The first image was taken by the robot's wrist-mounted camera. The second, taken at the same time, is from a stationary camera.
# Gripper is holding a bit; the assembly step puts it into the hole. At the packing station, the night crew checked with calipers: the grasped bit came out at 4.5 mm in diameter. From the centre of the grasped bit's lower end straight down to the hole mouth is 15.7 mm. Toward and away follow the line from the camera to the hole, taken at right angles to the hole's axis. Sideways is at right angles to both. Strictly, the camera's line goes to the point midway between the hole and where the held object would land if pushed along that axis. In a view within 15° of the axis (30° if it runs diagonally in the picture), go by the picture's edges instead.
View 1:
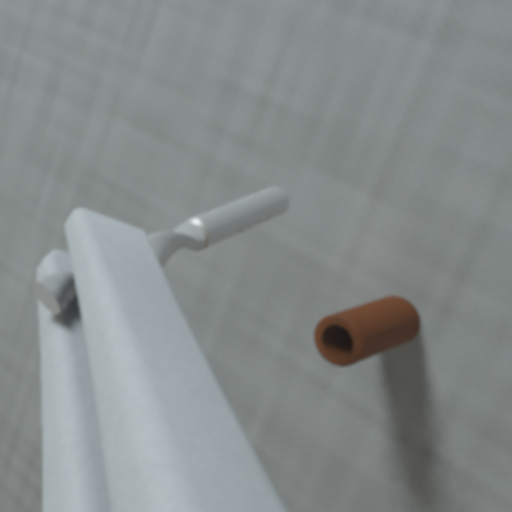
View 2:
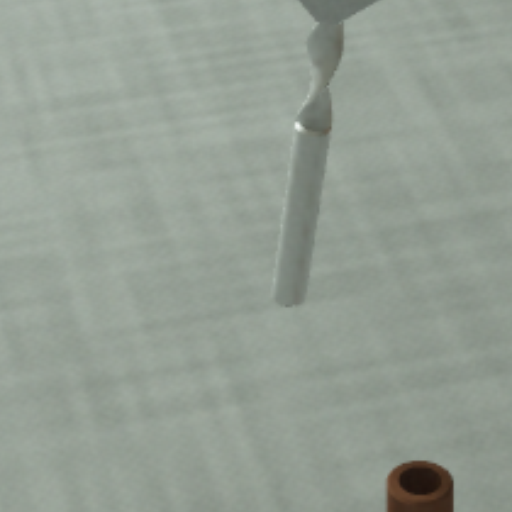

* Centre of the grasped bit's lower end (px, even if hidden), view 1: [276, 200]
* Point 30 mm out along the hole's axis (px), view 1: [241, 375]
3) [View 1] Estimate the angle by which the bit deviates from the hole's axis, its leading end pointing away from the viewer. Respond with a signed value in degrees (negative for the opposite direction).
3
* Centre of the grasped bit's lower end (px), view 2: [288, 298]
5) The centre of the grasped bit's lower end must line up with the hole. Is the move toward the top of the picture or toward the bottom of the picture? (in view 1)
Down
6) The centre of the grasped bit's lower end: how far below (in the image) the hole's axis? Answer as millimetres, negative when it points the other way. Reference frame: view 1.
-23.8
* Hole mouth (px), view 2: [420, 480]
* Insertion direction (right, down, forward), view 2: [0.00, 0.80, 0.60]
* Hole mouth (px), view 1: [337, 340]
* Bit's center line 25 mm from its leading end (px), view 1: [201, 232]
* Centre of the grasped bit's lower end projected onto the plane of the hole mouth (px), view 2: [290, 392]
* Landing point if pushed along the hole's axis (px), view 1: [324, 193]
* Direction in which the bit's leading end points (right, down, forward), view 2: [-0.13, 0.78, 0.61]
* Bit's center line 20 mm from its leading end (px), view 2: [306, 173]
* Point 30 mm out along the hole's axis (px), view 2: [423, 292]
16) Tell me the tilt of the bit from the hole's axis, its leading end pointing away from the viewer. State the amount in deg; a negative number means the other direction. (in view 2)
1
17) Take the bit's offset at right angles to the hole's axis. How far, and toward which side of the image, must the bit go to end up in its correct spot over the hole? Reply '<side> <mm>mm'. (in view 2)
right 16.9mm
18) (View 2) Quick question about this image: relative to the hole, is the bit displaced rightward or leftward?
It's displaced leftward.
